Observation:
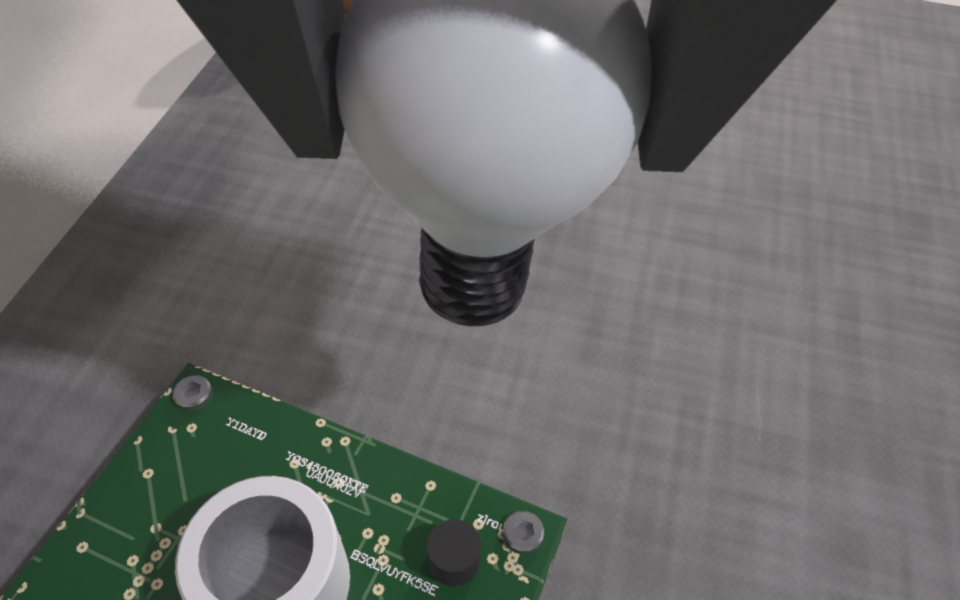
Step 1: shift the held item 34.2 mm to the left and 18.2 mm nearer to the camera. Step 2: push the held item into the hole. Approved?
Not yet. Tilt the held item's rear end 3 degrees to the left, pivoting on its lower end. Then make that move, and slide it straight in.

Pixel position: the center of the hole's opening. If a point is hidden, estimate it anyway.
(256, 548)

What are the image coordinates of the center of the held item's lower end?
(472, 286)

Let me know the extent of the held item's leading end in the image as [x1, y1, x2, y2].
[420, 247, 523, 328]

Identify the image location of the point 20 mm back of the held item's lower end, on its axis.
(484, 172)

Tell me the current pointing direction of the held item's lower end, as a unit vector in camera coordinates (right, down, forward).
[-0.08, 0.60, 0.79]

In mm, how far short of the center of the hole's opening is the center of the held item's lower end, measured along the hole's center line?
22.3 mm

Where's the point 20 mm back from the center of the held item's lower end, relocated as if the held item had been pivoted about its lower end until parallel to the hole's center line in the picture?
(474, 171)

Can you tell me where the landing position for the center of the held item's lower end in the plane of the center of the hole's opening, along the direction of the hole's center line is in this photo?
(470, 376)

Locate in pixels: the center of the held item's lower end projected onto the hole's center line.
(211, 476)
